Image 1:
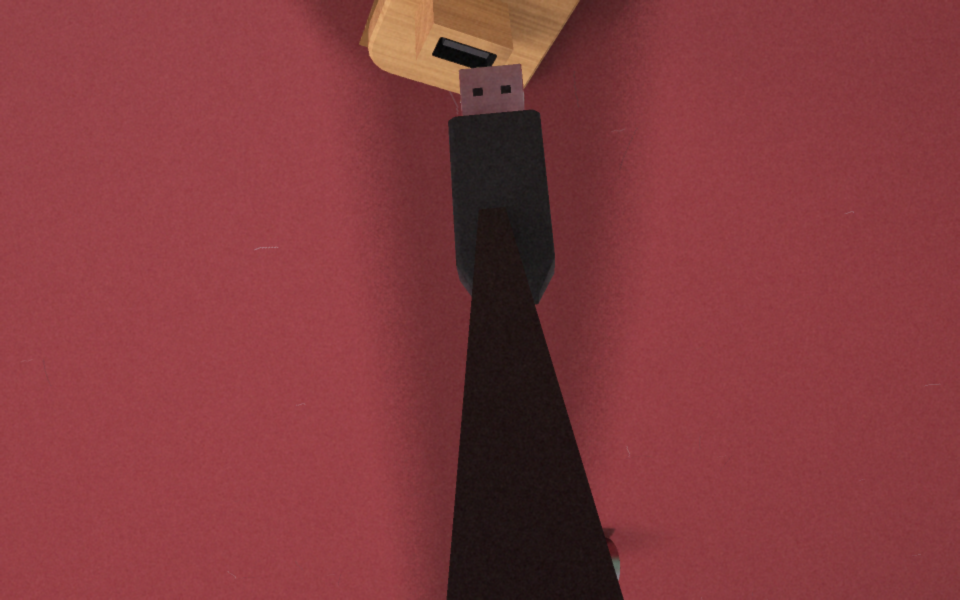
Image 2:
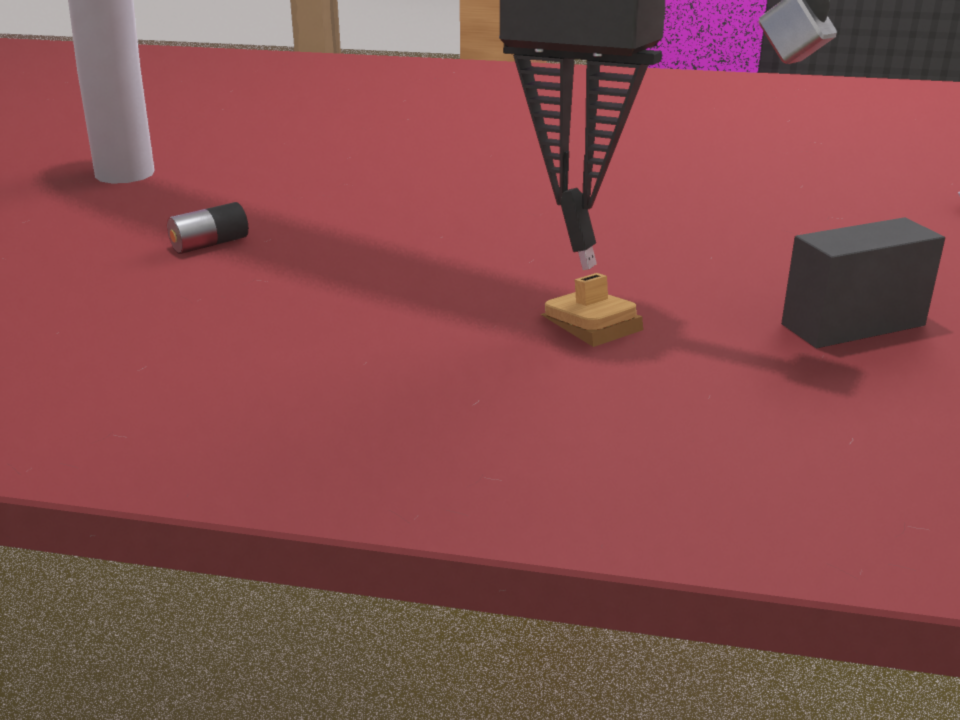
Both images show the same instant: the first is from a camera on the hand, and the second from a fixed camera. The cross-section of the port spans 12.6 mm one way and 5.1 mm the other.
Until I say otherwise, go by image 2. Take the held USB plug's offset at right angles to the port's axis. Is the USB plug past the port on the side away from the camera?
No

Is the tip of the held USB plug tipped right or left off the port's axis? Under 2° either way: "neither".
right

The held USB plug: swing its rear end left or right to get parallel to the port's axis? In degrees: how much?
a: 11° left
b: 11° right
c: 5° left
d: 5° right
b

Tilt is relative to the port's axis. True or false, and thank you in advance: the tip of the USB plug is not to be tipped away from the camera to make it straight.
False

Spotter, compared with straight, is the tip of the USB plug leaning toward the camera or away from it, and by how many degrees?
Toward the camera, 6°

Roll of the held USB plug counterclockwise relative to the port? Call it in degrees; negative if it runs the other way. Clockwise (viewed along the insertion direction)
29

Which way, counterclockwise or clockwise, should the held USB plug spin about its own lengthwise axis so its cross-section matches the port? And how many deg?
29° clockwise

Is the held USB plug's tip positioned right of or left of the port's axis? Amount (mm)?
0.2 mm left
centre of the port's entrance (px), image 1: (464, 55)
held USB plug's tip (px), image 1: (490, 72)
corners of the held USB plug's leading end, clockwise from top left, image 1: (458, 68), (521, 62), (521, 77), (460, 82)
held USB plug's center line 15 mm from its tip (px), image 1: (495, 139)
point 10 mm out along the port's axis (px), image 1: (467, 89)
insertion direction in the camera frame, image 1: [-0.06, -0.83, 0.55]
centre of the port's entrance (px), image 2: (590, 277)
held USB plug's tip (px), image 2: (589, 267)
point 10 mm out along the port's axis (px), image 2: (589, 261)
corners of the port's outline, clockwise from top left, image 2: (579, 279), (596, 274), (601, 276), (585, 280)
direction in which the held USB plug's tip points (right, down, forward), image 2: [0.27, 0.93, 0.24]
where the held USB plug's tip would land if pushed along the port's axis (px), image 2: (590, 280)
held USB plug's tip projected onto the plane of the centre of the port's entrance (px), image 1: (487, 45)
